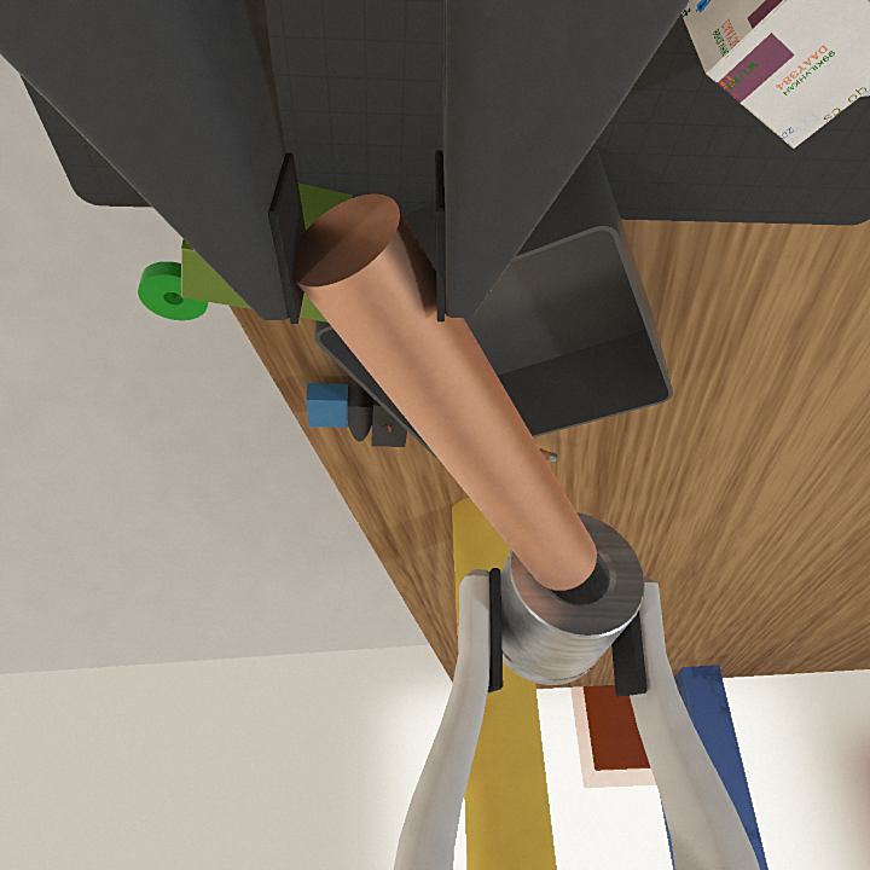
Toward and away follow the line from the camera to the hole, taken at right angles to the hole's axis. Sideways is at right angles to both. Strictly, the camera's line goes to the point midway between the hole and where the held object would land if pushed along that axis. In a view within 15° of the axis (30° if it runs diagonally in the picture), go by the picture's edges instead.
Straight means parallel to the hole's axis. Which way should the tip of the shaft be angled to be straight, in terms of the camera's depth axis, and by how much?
Toward the camera, 18°
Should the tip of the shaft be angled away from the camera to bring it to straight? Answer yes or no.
no
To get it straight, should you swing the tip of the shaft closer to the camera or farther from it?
closer
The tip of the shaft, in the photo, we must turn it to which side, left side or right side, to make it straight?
left
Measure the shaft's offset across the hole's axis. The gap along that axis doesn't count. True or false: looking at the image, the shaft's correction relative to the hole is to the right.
True
